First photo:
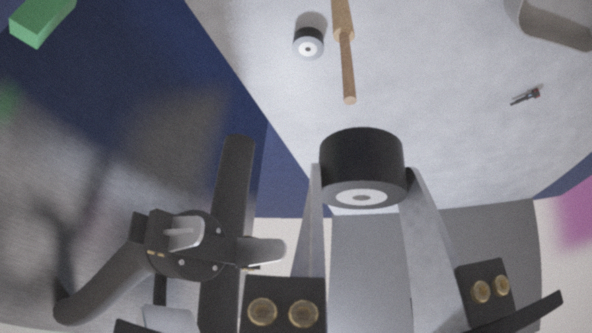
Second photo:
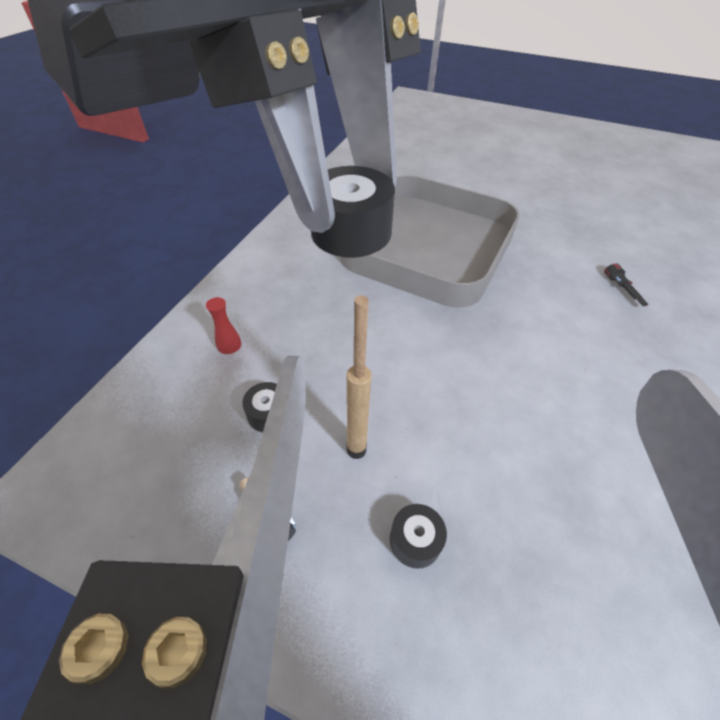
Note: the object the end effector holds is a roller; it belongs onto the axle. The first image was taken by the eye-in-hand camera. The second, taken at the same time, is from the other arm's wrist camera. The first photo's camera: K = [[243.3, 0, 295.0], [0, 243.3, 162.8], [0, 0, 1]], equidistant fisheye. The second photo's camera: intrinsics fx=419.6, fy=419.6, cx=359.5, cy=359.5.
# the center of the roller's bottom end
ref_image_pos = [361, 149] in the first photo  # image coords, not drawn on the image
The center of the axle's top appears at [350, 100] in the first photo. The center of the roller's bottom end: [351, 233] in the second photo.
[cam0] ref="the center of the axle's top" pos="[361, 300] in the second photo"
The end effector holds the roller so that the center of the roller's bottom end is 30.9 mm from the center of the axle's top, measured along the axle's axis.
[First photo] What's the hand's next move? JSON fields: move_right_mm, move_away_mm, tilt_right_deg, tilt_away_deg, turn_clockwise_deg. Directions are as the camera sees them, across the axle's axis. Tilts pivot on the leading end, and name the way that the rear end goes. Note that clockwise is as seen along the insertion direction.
{"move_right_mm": -3.4, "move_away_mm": 7.1, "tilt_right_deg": 2, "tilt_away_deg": 0, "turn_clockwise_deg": 0}
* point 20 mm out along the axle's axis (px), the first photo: [352, 135]
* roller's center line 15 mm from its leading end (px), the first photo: [361, 184]
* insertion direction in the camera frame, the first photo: [0.07, -0.90, 0.43]
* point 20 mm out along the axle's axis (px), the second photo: [362, 264]
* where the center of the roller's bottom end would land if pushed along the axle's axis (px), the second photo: [351, 290]
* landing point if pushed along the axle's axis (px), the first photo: [356, 90]
